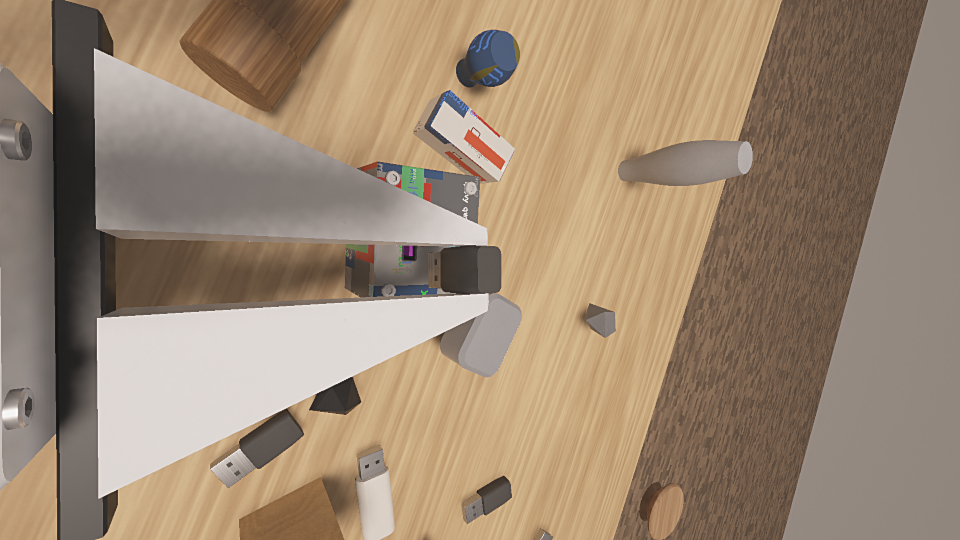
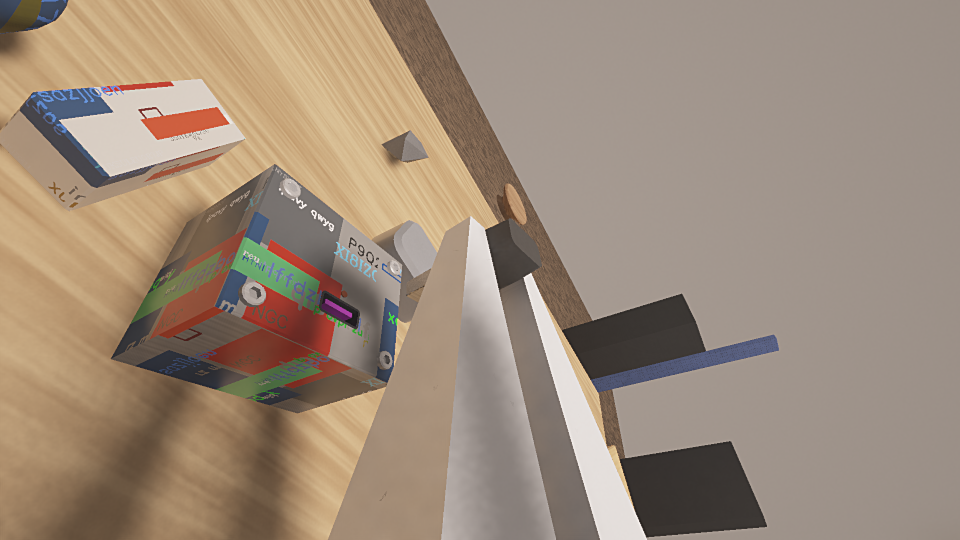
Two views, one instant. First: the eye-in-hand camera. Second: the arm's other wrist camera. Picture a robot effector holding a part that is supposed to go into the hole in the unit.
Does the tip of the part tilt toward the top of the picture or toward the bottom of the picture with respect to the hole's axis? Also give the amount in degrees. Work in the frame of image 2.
6° down

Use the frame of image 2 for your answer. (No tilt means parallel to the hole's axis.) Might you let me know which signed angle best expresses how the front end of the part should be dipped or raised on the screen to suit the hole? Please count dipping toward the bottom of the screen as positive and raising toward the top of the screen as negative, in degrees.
-6°

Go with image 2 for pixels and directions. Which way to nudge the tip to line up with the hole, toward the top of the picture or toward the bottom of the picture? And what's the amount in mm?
5 mm up

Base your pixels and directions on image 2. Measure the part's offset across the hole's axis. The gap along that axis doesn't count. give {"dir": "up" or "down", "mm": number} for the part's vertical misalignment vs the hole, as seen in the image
{"dir": "down", "mm": 5}
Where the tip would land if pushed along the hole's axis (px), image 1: (408, 263)
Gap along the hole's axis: 22 mm
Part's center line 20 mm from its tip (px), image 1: (465, 269)
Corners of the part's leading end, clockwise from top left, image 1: (427, 252), (439, 252), (439, 287), (428, 287)
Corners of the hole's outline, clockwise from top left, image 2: (324, 292), (358, 312), (355, 327), (320, 308)

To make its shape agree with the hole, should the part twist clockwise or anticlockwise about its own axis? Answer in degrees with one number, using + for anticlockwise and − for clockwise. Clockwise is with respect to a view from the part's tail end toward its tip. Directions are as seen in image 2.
0
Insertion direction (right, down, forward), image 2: [-0.86, 0.34, 0.37]
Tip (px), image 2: (422, 298)
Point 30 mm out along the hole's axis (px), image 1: (446, 249)
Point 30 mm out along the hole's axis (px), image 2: (430, 272)
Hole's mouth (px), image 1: (409, 243)
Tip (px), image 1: (433, 270)

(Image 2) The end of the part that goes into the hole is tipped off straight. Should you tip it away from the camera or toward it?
toward

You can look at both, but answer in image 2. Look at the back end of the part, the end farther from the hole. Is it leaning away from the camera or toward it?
Toward it
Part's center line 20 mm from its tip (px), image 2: (482, 266)
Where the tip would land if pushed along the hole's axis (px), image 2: (360, 322)

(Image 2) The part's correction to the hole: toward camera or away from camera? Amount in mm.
Toward camera, 6 mm.

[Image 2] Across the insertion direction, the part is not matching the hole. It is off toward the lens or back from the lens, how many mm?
Back from the lens, 6 mm.
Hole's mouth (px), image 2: (340, 310)

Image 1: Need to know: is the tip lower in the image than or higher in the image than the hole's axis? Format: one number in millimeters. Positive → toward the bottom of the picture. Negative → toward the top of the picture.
8

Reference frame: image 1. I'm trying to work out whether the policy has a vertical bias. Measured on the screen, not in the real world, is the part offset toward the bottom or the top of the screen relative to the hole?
Bottom

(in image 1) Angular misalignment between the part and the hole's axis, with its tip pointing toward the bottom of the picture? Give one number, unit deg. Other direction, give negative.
7

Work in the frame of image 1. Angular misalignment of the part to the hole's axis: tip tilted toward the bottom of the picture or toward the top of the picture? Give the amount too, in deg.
7° down
